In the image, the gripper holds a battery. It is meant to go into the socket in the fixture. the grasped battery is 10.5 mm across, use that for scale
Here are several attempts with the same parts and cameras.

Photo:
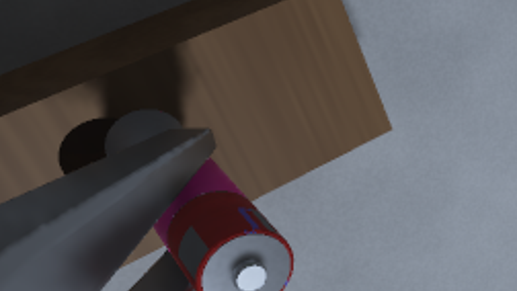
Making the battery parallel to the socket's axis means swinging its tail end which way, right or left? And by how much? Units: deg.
Left, 2 deg

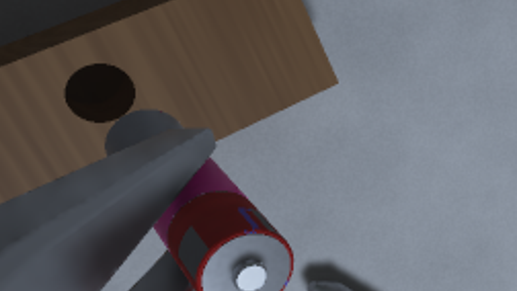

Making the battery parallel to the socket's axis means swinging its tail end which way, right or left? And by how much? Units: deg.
Left, 3 deg

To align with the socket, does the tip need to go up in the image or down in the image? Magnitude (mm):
Down, 2 mm

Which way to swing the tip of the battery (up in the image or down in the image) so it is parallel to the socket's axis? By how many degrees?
Down, 5 deg

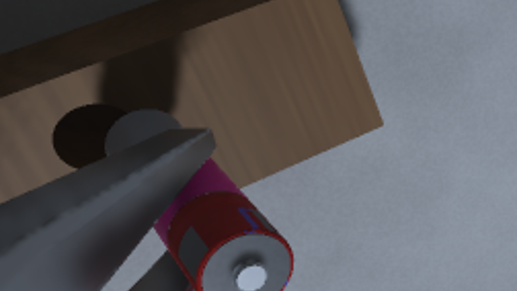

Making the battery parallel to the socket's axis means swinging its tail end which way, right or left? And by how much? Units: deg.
Left, 7 deg

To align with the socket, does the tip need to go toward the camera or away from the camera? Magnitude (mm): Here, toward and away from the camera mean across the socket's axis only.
0 mm

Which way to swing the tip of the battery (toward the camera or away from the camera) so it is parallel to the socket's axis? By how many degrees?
Toward, 3 deg

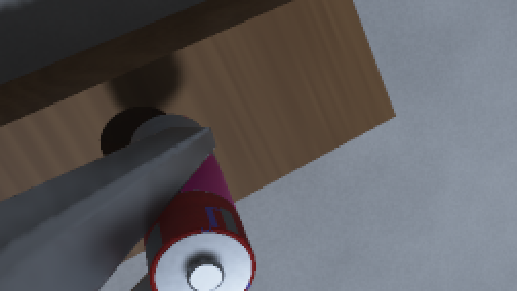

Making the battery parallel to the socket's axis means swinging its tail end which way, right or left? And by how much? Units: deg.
Right, 11 deg

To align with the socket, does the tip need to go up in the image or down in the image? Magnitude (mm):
Down, 2 mm

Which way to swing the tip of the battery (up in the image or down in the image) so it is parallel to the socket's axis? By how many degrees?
Up, 4 deg

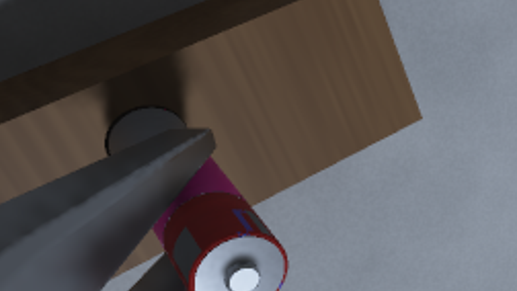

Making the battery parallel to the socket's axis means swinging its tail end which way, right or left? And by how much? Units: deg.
0 deg

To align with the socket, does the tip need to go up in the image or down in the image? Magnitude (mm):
0 mm

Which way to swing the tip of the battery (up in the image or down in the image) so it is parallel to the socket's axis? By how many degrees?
0 deg

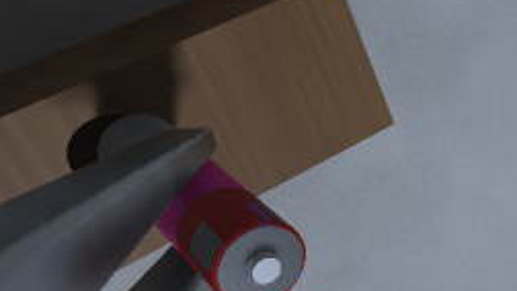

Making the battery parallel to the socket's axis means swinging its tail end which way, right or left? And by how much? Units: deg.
Left, 4 deg

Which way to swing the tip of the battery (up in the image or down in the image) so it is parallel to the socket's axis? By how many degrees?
Up, 1 deg

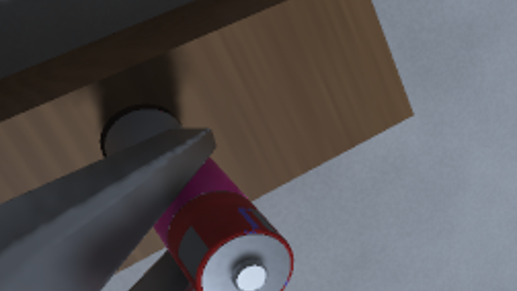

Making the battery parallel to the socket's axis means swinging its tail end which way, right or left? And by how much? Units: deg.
0 deg

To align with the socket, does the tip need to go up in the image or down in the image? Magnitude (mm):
0 mm

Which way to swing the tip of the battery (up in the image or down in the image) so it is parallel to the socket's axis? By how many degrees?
0 deg

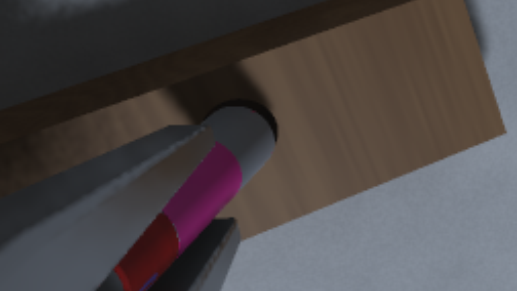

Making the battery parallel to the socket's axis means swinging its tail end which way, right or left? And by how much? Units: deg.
Right, 24 deg

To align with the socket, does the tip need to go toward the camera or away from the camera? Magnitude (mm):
0 mm

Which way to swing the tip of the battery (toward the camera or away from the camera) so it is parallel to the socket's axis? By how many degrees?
Toward, 1 deg
